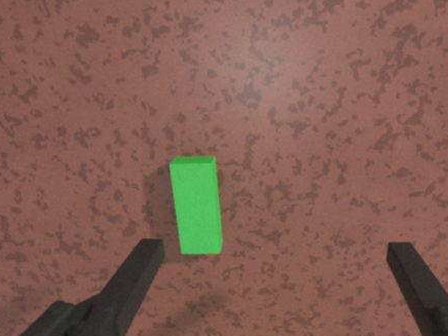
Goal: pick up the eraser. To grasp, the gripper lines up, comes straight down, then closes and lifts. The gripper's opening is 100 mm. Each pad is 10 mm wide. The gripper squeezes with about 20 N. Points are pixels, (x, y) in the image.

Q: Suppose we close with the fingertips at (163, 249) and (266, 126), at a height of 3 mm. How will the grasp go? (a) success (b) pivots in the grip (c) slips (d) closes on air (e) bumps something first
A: a
